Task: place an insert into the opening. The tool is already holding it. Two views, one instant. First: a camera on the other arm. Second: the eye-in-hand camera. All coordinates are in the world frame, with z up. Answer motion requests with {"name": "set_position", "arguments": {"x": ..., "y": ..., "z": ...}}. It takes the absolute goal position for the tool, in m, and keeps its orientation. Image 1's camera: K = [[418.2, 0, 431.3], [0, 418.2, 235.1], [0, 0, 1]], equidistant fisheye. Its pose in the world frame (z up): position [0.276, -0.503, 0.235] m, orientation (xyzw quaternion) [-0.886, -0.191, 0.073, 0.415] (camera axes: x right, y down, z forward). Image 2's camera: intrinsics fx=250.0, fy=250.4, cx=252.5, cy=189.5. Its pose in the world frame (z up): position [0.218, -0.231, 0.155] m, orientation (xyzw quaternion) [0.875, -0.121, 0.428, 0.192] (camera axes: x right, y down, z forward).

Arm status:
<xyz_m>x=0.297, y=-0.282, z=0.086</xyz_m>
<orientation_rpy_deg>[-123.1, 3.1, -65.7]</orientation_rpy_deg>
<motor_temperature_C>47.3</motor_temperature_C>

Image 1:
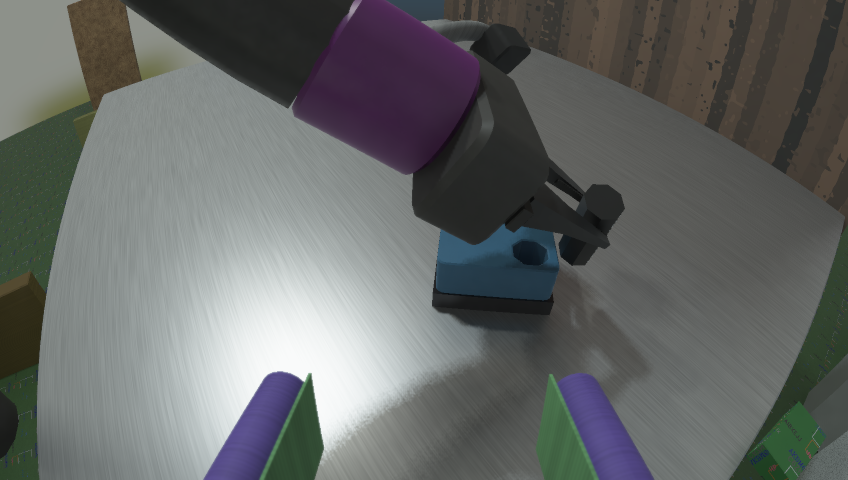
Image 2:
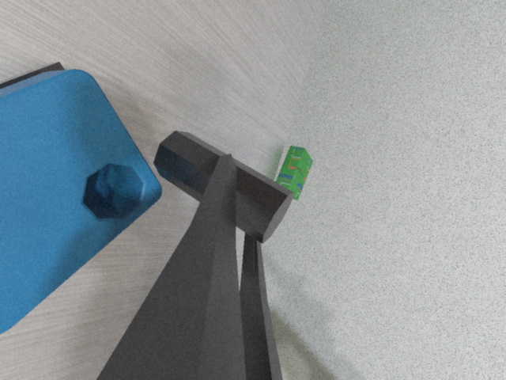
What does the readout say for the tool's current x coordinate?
0.297 m
